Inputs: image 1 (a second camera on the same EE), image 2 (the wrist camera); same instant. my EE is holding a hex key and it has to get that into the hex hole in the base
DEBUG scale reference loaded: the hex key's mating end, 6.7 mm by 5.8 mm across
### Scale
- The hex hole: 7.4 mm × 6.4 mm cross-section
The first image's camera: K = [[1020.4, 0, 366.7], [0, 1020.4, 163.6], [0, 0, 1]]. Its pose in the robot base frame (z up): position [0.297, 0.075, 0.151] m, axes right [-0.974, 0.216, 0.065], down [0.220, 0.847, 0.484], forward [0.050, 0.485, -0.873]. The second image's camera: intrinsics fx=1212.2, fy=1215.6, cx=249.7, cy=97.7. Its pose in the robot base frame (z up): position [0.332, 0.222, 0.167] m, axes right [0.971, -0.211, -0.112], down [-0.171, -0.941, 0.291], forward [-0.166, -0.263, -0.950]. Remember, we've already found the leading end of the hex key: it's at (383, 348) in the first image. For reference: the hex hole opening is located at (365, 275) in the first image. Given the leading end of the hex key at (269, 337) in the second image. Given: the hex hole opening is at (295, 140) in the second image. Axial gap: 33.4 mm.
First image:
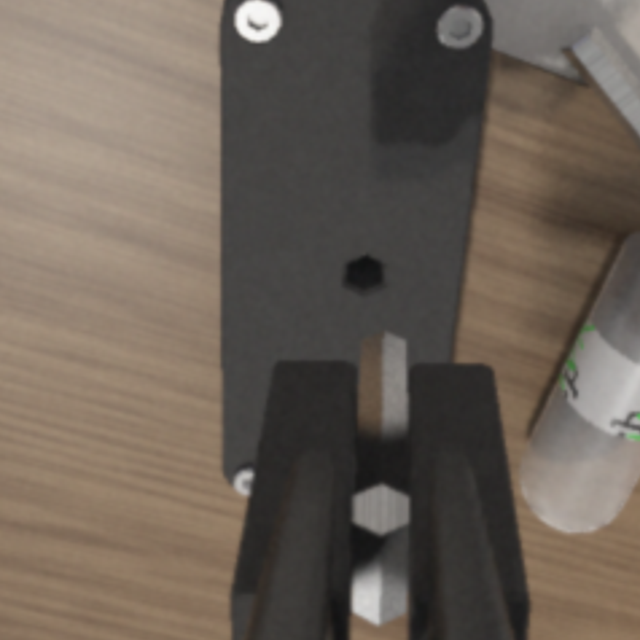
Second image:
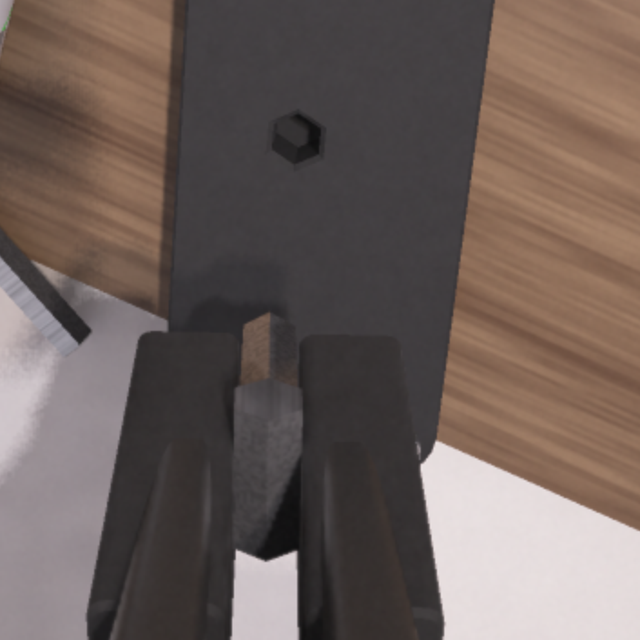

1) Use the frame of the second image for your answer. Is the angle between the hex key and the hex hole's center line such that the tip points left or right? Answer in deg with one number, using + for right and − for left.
-5

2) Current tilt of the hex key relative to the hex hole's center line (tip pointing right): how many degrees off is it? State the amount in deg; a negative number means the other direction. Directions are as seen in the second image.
-5

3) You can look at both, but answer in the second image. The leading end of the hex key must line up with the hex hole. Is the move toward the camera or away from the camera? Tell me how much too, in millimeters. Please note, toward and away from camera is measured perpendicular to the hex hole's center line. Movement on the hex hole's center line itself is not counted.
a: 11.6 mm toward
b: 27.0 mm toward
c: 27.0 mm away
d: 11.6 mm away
a

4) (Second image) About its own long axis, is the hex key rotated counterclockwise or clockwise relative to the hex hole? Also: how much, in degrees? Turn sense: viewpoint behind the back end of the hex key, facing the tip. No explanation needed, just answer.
counterclockwise, 3°
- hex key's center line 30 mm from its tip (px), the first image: (380, 529)
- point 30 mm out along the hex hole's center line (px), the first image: (379, 399)
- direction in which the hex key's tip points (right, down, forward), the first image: [0.02, -0.48, 0.88]
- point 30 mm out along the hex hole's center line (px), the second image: (275, 228)
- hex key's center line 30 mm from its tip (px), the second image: (266, 503)
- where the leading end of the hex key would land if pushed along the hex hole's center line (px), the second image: (292, 221)
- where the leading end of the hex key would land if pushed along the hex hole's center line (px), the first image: (367, 215)
